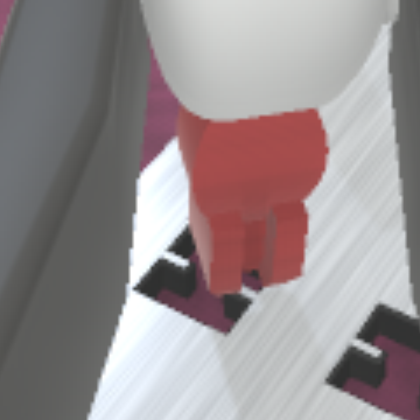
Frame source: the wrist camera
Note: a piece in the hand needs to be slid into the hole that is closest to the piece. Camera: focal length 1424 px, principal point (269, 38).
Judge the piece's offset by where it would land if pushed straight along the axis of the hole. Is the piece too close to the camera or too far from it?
Too close

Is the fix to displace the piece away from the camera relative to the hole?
Yes

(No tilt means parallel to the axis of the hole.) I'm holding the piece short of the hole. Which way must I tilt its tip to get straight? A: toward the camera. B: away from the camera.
A

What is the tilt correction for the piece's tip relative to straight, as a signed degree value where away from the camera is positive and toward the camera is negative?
-2.5°

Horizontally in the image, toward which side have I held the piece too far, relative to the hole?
The right.

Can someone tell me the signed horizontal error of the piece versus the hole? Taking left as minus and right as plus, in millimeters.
+3.4 mm

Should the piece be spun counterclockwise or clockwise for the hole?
Counterclockwise

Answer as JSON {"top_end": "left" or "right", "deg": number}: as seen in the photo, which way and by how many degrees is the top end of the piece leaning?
{"top_end": "right", "deg": 3.1}

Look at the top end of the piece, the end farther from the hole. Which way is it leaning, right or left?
Right
